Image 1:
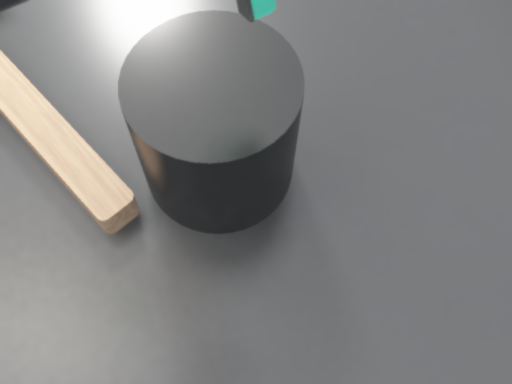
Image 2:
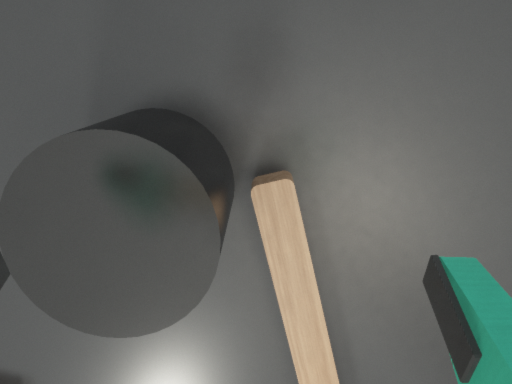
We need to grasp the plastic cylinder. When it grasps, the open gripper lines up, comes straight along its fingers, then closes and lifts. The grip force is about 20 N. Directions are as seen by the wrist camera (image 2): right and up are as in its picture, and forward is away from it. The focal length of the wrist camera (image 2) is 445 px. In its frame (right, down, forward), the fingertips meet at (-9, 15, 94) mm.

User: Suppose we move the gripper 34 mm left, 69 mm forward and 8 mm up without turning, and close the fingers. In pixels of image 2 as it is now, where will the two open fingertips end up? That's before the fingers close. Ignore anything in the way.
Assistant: (19, 210) and (261, 214)

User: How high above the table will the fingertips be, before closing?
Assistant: 38 mm

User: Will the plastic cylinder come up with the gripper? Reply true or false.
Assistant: true

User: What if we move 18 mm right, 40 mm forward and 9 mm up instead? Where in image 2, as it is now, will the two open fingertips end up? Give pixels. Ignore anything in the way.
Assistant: (139, 211) and (435, 216)

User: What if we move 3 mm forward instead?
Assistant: (12, 258) and (421, 265)

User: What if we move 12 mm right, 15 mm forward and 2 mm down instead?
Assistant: (88, 260) and (453, 266)
